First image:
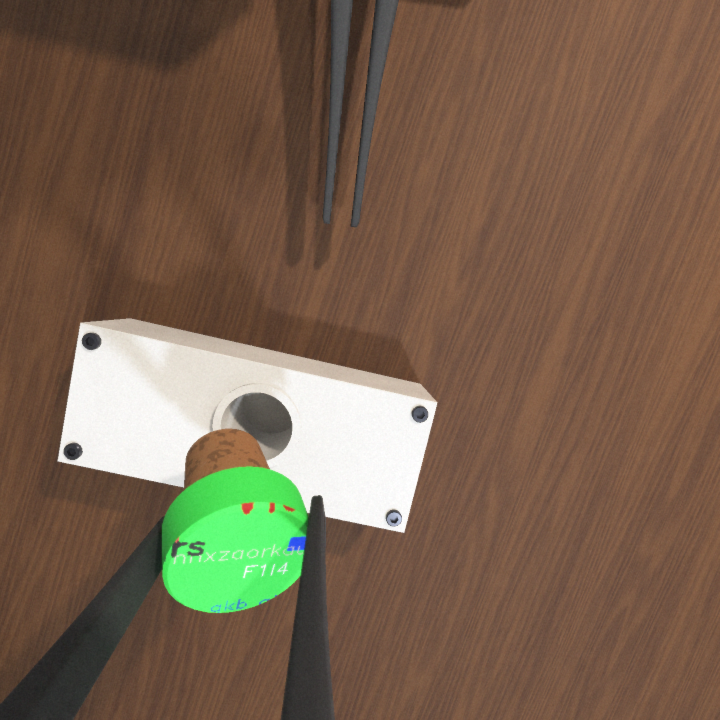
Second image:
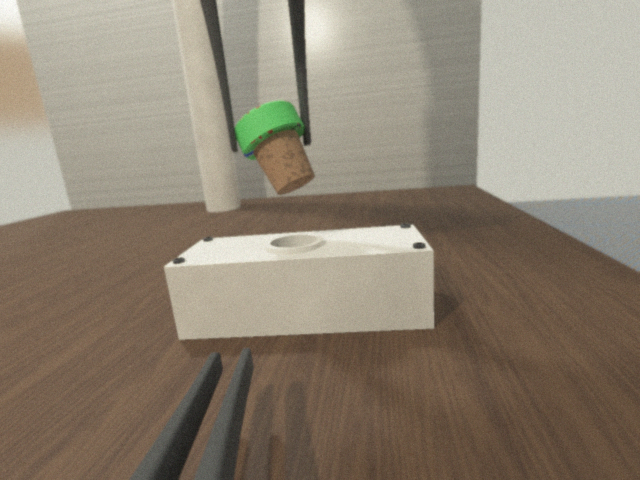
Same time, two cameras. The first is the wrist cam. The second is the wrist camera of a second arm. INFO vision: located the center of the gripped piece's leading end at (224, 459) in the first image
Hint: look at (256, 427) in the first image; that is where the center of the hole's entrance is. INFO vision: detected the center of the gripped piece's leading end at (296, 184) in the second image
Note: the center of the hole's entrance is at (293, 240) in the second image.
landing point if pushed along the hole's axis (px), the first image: (244, 432)
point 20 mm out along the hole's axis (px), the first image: (245, 443)
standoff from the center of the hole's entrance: 29.7 mm
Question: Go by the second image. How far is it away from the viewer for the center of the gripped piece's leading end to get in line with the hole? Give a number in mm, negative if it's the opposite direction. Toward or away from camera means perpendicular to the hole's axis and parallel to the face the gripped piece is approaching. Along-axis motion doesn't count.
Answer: -2.2
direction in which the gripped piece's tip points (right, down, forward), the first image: [-0.35, -0.46, 0.82]
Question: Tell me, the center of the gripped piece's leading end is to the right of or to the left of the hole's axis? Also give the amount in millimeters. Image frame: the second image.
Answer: right, 4.4 mm
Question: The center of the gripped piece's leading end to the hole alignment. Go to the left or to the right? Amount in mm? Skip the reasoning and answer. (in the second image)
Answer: left, 4.4 mm
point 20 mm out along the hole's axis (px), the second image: (289, 204)
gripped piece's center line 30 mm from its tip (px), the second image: (271, 135)
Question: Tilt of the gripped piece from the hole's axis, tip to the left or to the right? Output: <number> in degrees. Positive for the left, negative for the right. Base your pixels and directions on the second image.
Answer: -20
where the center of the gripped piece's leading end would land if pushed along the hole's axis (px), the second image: (301, 238)
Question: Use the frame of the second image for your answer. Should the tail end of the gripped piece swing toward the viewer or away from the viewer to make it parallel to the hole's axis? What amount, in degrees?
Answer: toward, 20 degrees
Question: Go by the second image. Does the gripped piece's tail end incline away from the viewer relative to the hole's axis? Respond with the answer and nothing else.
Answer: yes
